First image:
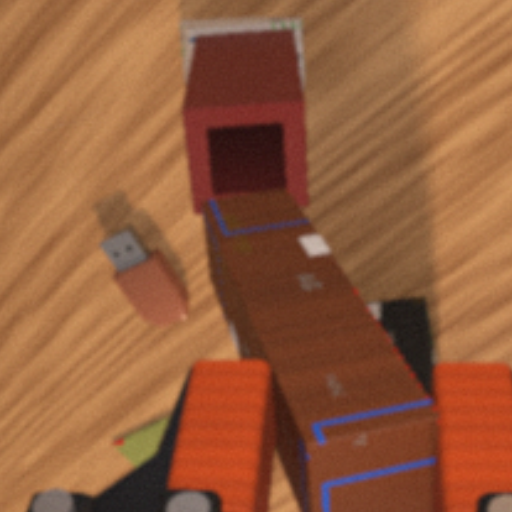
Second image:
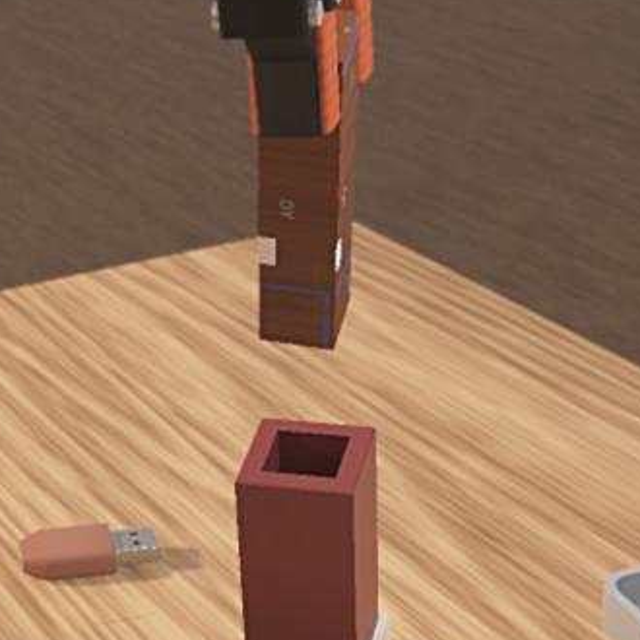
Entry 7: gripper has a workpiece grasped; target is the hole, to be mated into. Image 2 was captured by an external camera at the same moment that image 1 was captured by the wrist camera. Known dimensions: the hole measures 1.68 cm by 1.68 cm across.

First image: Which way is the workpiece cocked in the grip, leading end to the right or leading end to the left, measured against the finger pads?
left
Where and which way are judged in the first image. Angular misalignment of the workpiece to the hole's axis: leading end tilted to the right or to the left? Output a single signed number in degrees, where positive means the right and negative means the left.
-11
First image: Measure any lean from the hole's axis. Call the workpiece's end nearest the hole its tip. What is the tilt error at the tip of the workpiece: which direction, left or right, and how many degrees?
Left, 11°
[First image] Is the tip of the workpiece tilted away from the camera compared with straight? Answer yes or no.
yes
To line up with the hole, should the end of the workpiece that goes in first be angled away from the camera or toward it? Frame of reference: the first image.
toward
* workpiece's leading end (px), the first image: (247, 233)
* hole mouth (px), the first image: (247, 159)
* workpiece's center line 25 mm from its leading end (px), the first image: (278, 294)
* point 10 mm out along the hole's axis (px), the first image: (247, 179)
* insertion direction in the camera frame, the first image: [-0.12, -0.68, 0.72]
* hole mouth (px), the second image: (306, 453)
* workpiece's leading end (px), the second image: (304, 320)
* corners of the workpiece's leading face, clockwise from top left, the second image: (276, 290), (349, 300), (333, 351), (259, 340)
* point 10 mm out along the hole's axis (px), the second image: (304, 416)
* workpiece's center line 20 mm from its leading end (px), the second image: (305, 249)
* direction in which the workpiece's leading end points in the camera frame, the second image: [0.11, 0.67, 0.74]
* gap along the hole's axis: 34.8 mm
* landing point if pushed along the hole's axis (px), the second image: (309, 454)
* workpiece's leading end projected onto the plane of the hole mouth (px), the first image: (247, 156)
